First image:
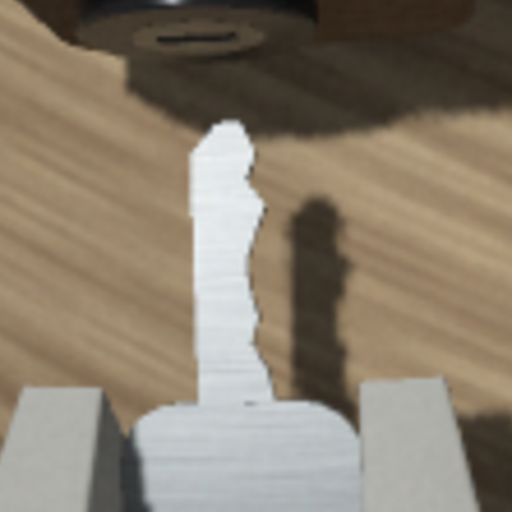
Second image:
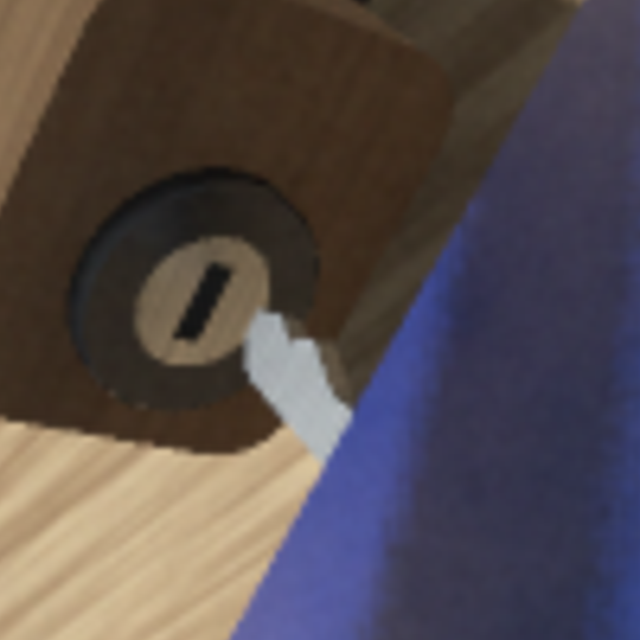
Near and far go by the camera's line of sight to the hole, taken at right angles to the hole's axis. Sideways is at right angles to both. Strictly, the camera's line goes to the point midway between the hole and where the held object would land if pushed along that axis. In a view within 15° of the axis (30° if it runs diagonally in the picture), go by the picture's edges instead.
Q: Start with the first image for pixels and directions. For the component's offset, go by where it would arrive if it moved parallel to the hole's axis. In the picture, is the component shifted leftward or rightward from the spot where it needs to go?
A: It's shifted rightward.
